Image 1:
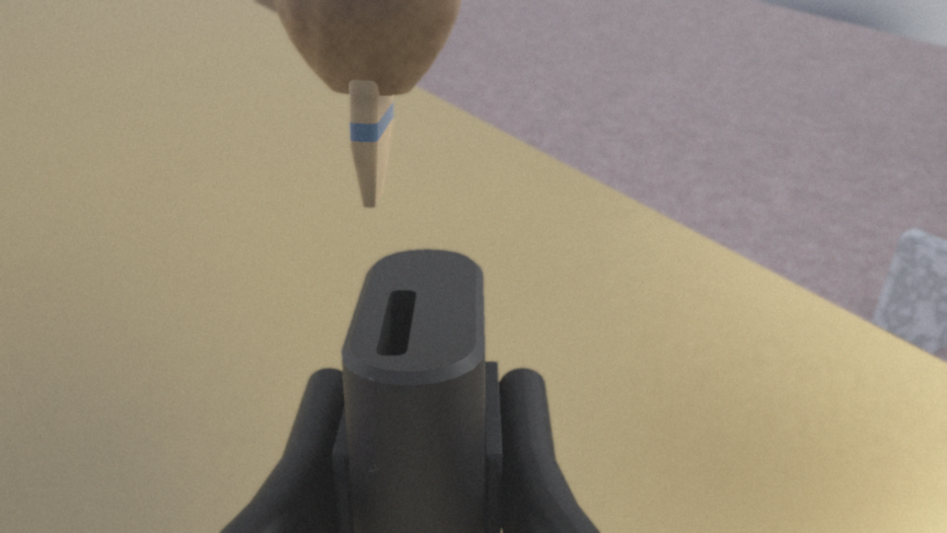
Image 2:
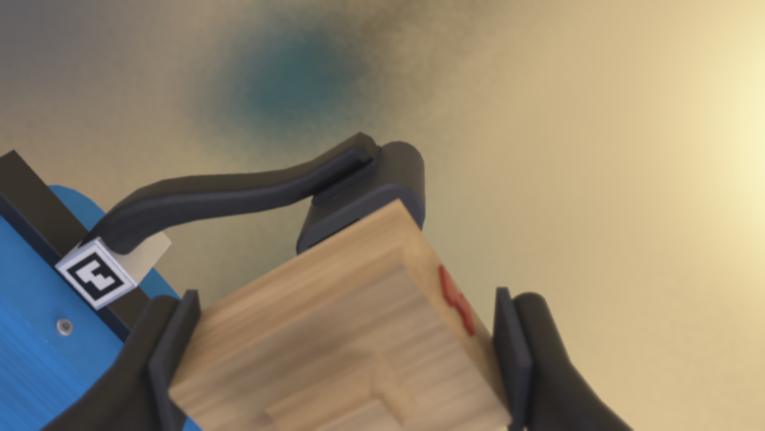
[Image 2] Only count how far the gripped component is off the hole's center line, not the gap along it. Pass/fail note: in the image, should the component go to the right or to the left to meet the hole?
To the left
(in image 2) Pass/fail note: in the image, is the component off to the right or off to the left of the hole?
Off to the right
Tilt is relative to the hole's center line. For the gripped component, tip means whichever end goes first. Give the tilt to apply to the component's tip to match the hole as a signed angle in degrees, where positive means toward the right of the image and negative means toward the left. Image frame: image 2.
+3°
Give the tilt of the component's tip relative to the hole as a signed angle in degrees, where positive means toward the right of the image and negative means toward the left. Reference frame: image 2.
-3°
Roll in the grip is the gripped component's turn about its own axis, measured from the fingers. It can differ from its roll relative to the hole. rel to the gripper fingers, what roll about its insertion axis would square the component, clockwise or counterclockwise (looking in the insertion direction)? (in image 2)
clockwise
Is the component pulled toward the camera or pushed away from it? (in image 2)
pulled
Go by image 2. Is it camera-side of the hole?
Yes.
